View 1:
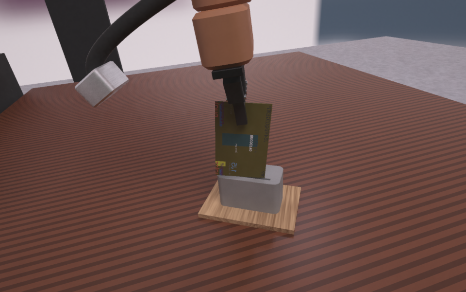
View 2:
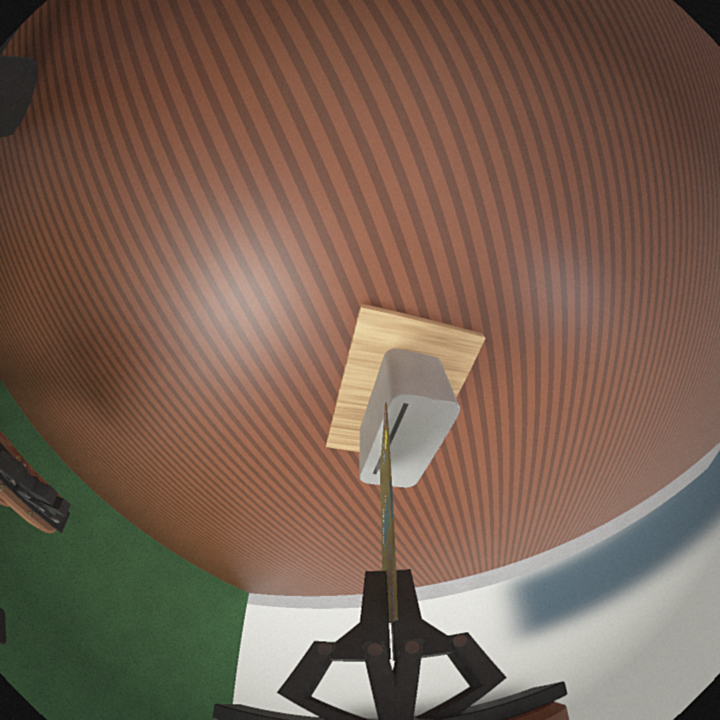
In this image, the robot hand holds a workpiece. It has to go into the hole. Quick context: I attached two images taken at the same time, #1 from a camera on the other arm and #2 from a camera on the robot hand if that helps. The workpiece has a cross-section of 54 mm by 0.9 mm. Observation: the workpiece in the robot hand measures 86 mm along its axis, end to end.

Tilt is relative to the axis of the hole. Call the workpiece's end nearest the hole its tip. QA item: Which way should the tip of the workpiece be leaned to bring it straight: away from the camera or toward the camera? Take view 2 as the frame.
The tip should be leaned 6° away from the camera.
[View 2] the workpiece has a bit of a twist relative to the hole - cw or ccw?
ccw
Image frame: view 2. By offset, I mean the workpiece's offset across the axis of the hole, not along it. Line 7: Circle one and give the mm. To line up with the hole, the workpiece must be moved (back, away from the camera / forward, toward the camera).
Back, away from the camera, 6 mm
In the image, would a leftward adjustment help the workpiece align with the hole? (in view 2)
No
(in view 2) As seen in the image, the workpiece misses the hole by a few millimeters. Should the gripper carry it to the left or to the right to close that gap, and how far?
To the right, 3 mm
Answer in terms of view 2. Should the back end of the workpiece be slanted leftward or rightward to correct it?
It should be slanted rightward.
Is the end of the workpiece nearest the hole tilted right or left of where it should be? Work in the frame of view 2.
right
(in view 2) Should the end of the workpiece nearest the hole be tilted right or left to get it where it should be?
left
